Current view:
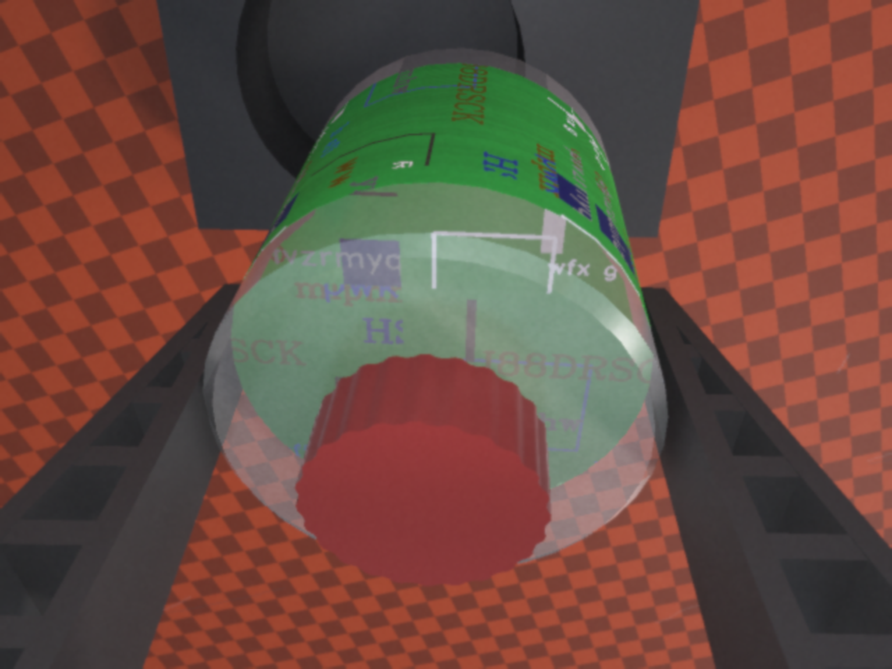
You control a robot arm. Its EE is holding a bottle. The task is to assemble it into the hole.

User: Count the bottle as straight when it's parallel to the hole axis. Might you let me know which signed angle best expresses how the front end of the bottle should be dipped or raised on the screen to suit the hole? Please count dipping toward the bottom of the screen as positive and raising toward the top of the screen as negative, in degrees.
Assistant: +7°

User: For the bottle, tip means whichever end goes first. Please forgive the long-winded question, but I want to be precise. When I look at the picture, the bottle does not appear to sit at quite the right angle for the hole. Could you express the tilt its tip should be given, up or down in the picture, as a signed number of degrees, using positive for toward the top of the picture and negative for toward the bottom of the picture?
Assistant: -7°

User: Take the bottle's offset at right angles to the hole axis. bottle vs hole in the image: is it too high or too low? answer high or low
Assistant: low

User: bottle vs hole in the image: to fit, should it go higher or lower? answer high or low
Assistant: high

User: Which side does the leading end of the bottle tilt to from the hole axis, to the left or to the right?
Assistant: Right

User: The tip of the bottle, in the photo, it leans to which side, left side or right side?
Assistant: right
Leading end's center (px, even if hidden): (460, 197)
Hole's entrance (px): (380, 77)
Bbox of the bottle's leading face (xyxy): [323, 56, 600, 308]
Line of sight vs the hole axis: 13°
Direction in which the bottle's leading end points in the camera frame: [0.07, -0.62, 0.78]

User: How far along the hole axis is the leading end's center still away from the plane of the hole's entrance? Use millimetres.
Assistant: Unclear from nearly end-on: roughly 33 to 54 mm. A look from the side would help.
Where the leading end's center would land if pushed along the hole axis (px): (461, 144)
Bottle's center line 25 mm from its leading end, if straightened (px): (459, 243)
